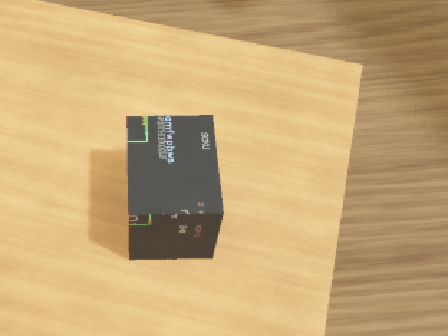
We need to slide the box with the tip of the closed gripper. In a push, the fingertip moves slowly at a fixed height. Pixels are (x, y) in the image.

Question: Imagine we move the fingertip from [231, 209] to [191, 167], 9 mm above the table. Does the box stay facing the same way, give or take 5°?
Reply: No.
